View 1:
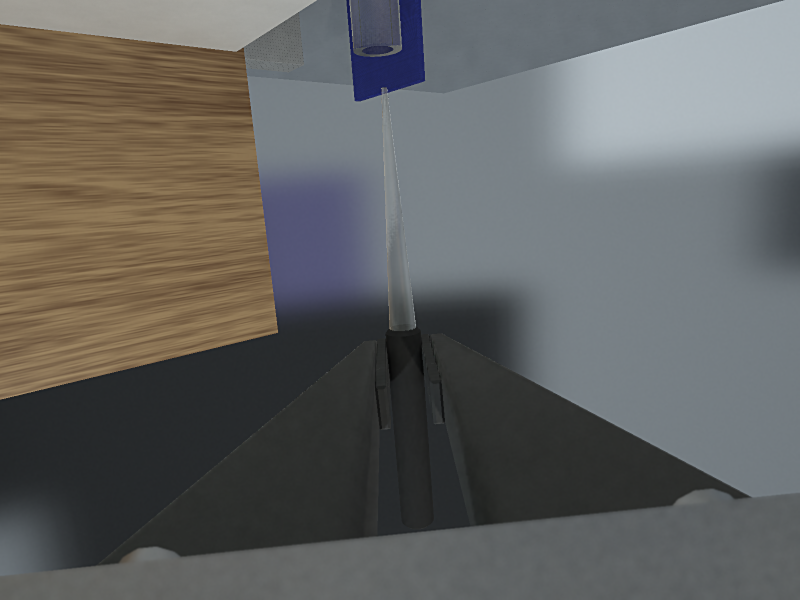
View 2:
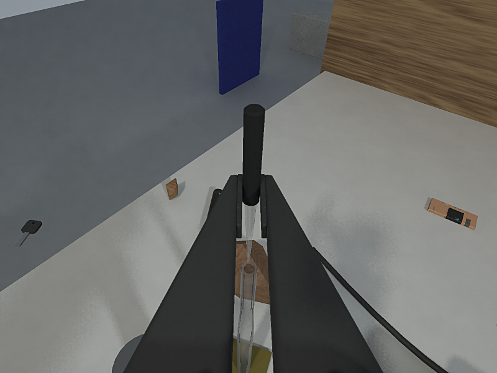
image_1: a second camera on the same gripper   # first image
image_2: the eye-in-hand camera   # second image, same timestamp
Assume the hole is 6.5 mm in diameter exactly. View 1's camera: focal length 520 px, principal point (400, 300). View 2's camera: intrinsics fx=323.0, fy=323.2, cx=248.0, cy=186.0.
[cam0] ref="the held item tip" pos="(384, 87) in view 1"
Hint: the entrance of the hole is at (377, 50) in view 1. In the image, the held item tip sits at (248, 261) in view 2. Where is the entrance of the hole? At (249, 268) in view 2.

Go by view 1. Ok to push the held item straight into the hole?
No. Move the held item 0.8 mm left. Then slide it straight in.
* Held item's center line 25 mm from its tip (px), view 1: (393, 208)
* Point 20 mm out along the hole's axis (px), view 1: (385, 150)
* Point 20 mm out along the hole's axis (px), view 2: (250, 249)
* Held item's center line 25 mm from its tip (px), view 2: (249, 235)
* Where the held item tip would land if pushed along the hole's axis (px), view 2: (247, 268)
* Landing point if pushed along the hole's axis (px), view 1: (381, 50)

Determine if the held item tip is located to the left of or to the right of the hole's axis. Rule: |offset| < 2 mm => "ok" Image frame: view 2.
ok

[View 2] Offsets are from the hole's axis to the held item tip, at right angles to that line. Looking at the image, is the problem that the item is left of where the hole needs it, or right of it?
It's left of it.
